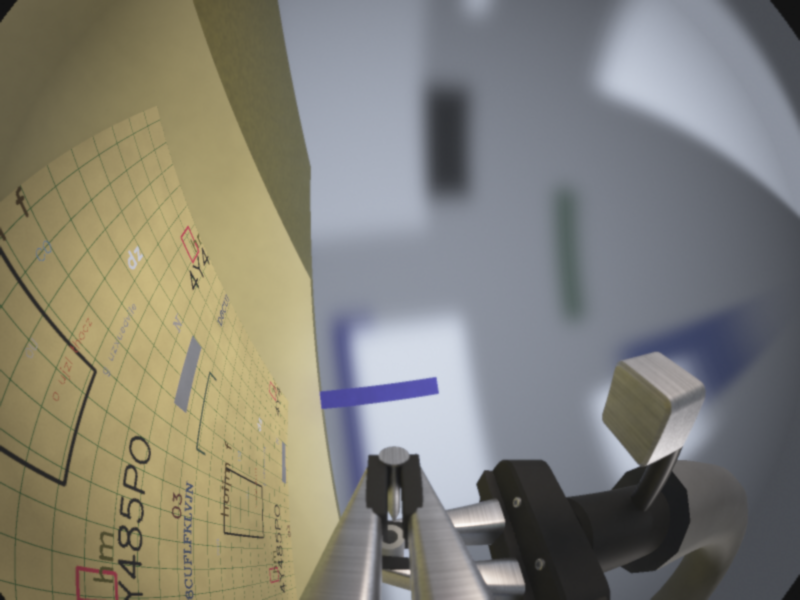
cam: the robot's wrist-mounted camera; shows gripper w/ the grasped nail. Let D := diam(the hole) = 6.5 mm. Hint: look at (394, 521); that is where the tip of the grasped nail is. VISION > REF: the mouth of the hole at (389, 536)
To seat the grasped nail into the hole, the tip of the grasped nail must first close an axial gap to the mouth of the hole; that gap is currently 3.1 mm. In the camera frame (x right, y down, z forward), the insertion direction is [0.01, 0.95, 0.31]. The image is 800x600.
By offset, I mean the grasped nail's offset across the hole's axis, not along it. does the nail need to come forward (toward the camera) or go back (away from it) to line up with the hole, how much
forward, 5.4 mm
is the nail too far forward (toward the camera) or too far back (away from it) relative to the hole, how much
too far back, 5.4 mm
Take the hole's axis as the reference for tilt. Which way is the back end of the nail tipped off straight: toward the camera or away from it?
The back end is tipped away from the camera.
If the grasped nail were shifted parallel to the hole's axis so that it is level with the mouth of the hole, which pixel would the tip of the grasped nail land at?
(394, 525)
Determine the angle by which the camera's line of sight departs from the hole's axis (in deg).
28°
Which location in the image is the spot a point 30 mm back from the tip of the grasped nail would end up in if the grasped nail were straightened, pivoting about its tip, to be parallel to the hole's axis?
(393, 473)
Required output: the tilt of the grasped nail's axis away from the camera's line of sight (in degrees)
39°
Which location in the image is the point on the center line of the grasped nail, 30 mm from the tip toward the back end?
(394, 464)
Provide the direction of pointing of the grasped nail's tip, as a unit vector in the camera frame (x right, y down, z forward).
[0.00, 0.98, 0.18]
